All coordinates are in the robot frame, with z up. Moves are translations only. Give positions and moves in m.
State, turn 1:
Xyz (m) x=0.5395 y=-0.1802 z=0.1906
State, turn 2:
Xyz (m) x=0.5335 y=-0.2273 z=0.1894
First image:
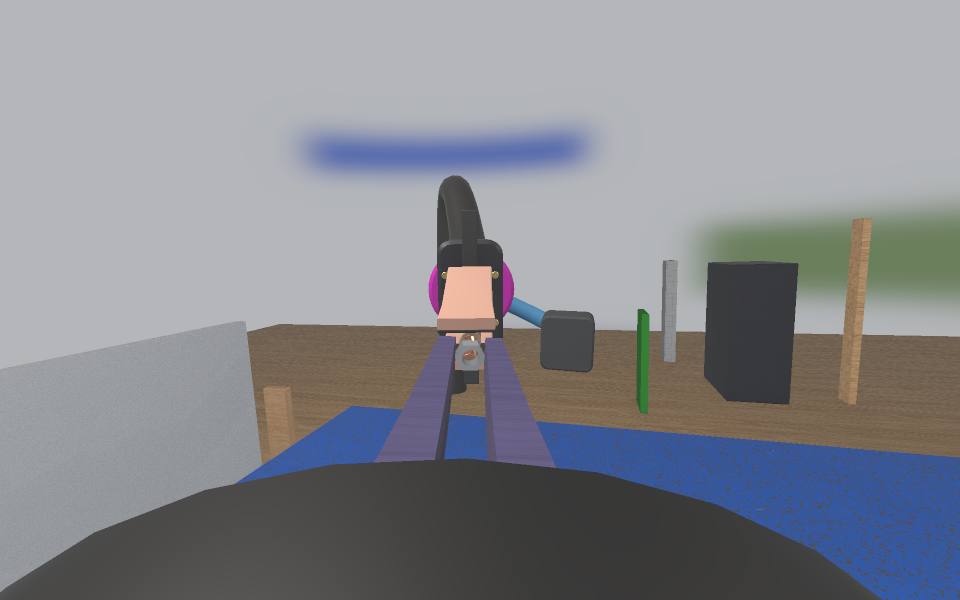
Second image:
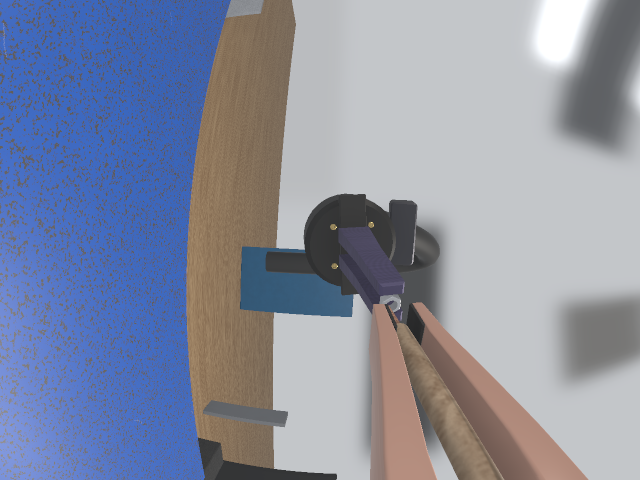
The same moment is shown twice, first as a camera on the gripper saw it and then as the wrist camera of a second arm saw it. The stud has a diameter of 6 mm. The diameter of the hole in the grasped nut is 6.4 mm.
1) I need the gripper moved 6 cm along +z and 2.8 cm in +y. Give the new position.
x=0.5335 y=-0.1993 z=0.2494
